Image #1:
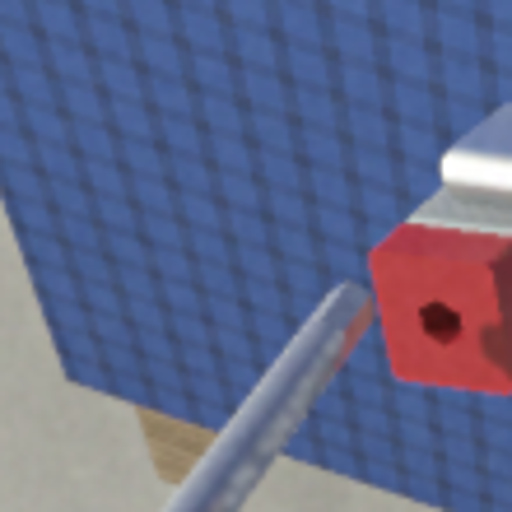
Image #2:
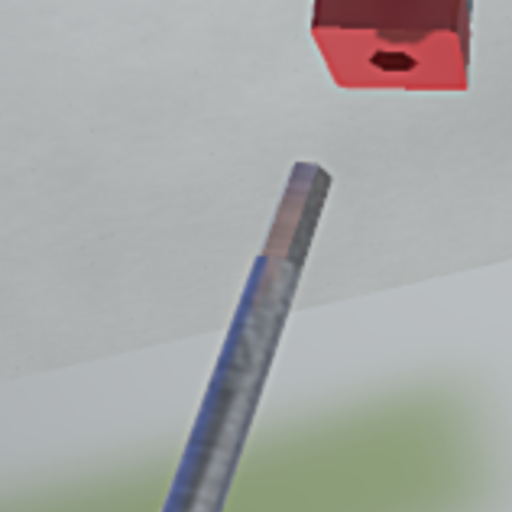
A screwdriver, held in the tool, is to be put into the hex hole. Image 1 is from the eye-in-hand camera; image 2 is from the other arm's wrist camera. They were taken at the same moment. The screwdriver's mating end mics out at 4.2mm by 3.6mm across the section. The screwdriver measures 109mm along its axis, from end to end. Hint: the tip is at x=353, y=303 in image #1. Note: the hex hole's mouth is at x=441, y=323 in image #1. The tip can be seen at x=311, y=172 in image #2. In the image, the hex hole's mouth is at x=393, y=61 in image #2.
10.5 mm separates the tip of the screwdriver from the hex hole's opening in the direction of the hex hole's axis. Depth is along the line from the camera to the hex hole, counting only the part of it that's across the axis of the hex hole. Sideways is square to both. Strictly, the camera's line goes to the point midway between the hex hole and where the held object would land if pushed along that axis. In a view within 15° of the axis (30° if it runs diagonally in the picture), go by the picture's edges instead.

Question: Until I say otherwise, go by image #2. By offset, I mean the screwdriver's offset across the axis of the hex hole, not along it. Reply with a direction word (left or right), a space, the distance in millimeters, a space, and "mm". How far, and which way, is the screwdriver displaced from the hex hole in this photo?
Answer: left 6.3 mm
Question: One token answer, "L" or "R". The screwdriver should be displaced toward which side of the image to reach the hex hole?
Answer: R
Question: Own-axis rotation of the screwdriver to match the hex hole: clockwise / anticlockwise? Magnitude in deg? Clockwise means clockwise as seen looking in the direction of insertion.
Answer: 0°
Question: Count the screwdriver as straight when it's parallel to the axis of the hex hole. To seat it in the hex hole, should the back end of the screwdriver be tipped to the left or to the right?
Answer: right
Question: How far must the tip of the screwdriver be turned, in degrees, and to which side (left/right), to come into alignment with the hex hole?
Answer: 10 degrees, left
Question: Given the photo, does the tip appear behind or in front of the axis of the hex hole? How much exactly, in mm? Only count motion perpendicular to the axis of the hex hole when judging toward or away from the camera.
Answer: 3.2 mm behind
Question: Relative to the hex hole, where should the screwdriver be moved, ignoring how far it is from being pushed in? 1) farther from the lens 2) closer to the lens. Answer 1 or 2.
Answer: 2
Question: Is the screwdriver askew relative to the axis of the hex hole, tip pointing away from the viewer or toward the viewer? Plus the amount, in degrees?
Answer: 13° away
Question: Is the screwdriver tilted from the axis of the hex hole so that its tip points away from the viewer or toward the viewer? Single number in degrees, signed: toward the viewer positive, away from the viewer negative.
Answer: -13
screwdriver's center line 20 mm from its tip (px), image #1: x=289, y=391
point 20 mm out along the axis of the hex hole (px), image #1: x=333, y=429
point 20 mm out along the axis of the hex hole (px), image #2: x=374, y=272
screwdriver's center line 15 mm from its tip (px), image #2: x=259, y=321
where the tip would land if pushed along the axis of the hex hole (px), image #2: x=323, y=67
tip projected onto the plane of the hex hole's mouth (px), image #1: x=410, y=250
